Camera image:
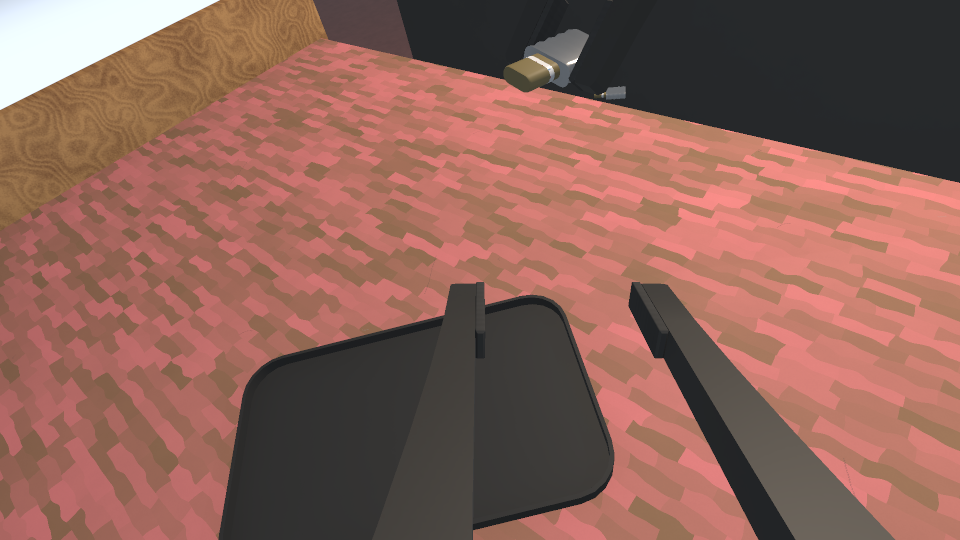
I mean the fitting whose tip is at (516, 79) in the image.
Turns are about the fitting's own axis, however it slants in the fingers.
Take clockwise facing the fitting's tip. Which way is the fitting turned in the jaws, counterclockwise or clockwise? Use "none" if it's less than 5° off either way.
clockwise
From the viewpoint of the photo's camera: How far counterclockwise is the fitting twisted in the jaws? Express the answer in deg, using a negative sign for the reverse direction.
-11
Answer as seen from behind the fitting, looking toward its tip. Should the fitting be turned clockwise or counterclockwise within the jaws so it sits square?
clockwise
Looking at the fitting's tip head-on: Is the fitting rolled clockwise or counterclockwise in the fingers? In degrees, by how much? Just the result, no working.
11° clockwise
